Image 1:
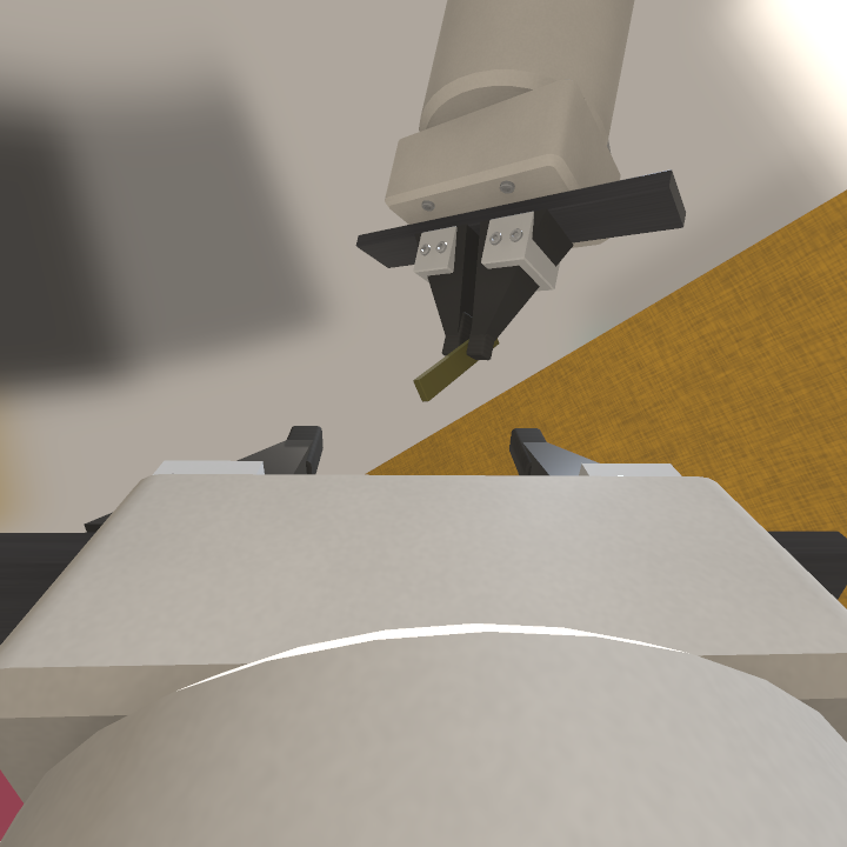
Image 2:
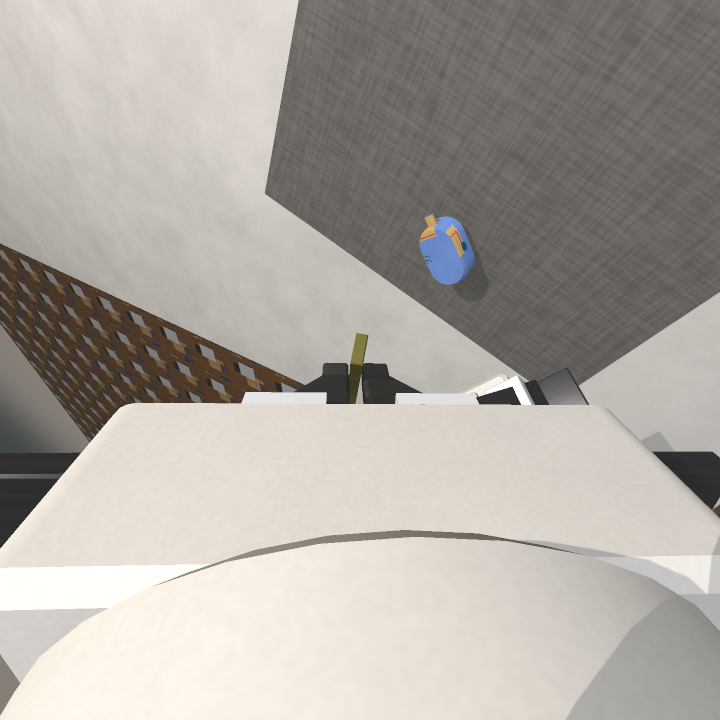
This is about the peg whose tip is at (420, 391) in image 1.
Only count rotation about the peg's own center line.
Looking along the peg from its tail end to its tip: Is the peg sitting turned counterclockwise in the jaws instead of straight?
No
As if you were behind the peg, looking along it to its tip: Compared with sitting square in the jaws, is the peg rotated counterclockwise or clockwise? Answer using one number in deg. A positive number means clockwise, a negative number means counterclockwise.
11
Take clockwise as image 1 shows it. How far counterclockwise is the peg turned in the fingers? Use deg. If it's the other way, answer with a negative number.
11
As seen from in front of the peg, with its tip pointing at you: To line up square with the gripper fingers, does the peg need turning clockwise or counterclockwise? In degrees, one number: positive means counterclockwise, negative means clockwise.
-11
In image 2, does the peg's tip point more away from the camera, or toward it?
Away
